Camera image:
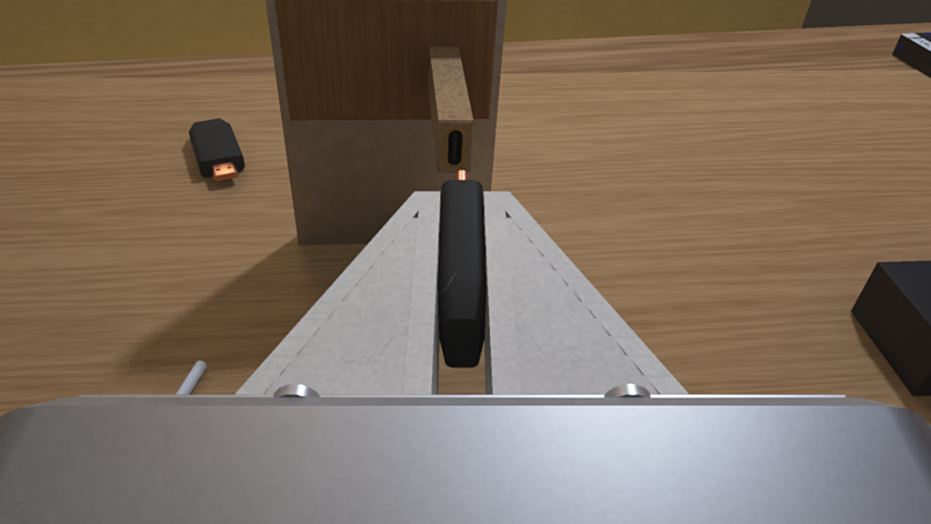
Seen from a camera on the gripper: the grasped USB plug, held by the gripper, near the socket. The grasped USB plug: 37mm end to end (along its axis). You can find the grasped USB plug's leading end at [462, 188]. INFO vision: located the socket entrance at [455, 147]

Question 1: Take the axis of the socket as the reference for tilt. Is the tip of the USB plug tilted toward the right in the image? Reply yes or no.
yes
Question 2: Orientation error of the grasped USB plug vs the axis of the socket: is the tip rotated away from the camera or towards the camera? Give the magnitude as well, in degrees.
2° towards
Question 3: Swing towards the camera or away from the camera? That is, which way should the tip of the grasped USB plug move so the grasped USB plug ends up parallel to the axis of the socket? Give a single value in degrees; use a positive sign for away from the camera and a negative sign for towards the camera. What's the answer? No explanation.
2
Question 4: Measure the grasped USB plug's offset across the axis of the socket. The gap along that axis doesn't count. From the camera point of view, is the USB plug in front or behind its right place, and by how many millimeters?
In front, 7.9 mm
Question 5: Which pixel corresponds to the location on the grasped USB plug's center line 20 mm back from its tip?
[462, 264]
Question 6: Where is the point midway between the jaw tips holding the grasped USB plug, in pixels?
[462, 224]
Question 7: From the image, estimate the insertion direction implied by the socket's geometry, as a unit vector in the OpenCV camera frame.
[-0.09, -0.63, 0.77]
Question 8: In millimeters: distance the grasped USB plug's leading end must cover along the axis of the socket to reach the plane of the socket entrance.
26.8 mm
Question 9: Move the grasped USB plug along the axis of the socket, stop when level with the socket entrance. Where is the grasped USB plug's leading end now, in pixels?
[450, 115]
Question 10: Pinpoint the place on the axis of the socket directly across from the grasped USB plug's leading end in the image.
[466, 222]
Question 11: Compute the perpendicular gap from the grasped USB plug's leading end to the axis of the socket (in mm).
7.9
